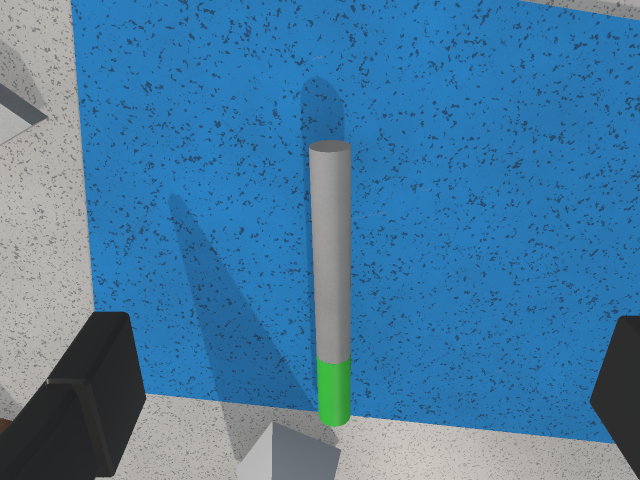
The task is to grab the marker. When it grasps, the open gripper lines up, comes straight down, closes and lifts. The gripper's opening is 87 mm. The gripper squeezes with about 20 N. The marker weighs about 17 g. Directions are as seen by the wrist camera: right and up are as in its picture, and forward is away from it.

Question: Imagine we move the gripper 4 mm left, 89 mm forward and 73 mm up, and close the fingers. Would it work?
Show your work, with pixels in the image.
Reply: Open fingertips: [216, 102] and [452, 104]
Their height above the table: 6 mm
Way in: clear.
Between the pads: nothing. They close 6 mm to the side of it.
Answer: No.

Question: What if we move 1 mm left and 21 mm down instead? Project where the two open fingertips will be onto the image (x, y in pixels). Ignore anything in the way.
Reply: [131, 467] and [593, 470]

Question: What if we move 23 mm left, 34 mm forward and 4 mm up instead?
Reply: [97, 310] and [436, 313]
